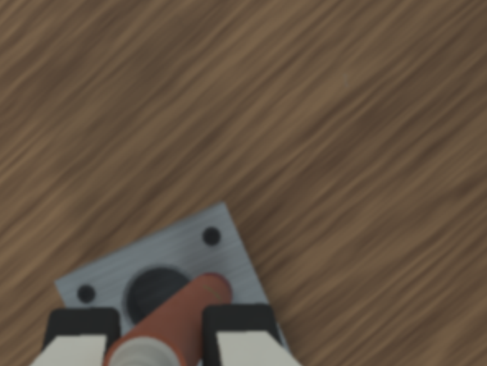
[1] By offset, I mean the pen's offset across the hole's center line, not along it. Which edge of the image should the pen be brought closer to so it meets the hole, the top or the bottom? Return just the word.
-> bottom

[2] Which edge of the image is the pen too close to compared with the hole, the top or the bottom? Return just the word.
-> top

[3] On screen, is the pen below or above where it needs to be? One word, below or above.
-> above

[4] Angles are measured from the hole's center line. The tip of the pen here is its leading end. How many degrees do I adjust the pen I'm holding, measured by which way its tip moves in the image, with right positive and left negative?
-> -4.2°

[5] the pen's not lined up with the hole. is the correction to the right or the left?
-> to the left
